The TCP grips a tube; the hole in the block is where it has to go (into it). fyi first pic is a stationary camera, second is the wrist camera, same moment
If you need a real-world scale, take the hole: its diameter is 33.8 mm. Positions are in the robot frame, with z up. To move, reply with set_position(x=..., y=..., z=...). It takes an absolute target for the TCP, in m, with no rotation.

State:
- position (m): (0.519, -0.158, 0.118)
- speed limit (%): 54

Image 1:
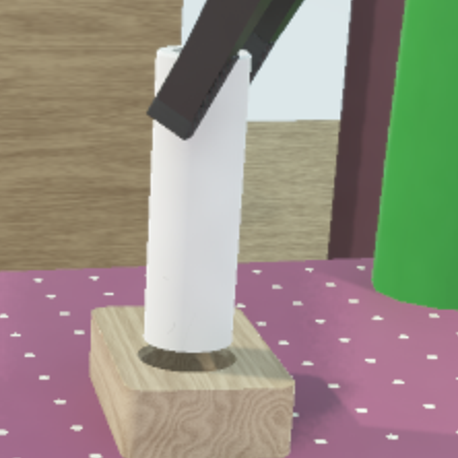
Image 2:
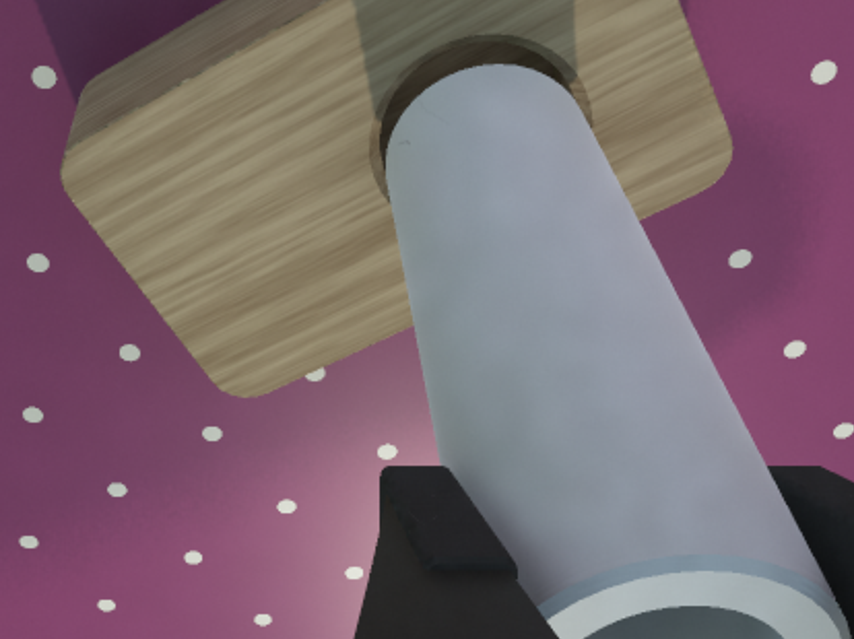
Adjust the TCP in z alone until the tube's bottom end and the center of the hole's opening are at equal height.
set_position(x=0.519, y=-0.158, z=0.111)

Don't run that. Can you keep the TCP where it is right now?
set_position(x=0.519, y=-0.158, z=0.118)
